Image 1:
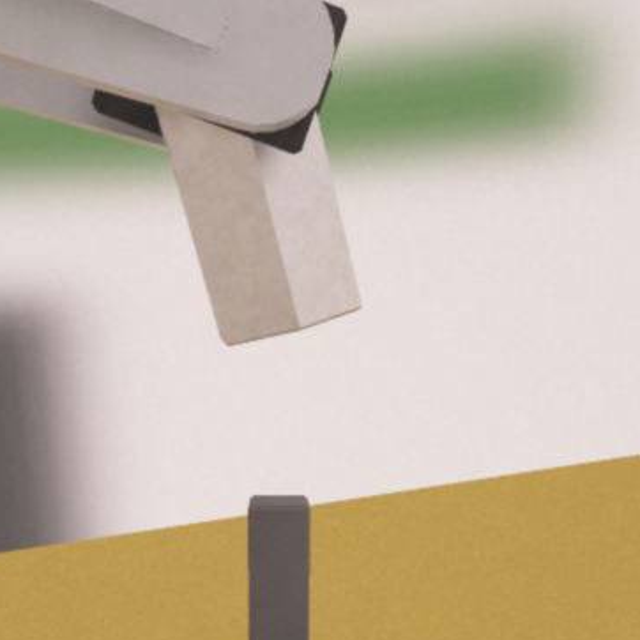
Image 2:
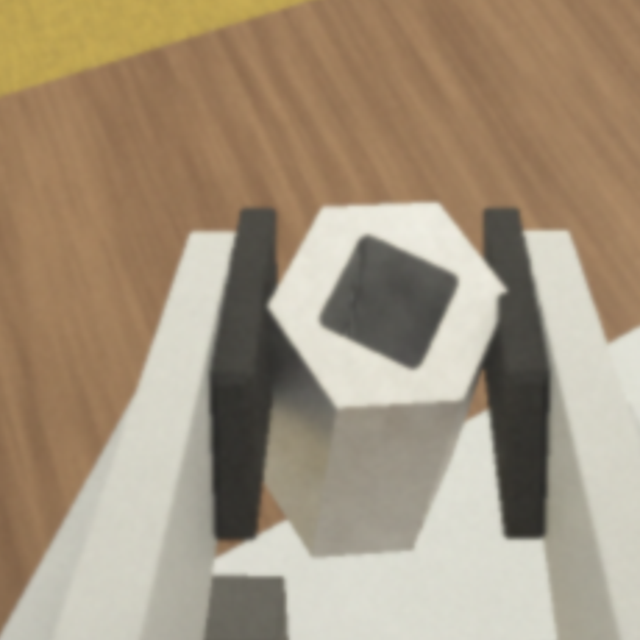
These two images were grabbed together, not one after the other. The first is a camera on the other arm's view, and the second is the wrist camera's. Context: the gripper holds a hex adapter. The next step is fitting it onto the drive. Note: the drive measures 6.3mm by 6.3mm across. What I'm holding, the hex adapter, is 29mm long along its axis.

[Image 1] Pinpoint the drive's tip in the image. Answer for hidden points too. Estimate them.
(278, 499)
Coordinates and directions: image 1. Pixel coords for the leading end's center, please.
(289, 325)
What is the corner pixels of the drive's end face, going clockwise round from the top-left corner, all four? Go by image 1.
(253, 494), (304, 494), (305, 504), (252, 504)
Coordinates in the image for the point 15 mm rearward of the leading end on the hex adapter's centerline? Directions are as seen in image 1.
(245, 158)
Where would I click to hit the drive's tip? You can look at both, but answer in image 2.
(243, 609)
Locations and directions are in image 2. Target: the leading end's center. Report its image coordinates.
(355, 467)
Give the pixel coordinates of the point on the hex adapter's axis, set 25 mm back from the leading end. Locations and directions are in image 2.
(384, 327)
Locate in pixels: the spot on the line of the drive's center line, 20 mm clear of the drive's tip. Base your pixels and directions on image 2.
(229, 460)
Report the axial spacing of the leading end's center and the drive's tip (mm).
18 mm
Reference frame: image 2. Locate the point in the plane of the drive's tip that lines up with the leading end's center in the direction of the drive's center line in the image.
(357, 598)
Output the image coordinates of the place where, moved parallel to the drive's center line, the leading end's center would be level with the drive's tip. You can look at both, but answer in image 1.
(289, 517)
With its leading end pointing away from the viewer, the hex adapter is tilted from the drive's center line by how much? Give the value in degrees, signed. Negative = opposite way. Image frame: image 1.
5.2
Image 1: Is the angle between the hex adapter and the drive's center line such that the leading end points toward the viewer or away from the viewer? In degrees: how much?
Away, 5.2°
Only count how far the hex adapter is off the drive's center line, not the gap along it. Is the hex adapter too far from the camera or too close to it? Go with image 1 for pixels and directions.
Too close to the camera, by 9 mm.
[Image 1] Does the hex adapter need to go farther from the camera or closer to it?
Farther from the camera, by 9 mm.
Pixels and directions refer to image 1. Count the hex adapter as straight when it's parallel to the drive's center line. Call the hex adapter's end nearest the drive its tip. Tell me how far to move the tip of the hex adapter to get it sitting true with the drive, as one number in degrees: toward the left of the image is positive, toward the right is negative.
14.9°
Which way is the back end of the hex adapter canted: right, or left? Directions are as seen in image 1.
It's canted left.
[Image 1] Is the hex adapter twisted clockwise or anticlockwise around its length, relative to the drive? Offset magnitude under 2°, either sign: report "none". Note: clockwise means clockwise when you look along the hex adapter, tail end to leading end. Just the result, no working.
Clockwise
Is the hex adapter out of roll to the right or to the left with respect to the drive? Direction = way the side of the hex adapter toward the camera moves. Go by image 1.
Left
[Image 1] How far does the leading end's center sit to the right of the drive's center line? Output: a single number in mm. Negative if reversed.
1
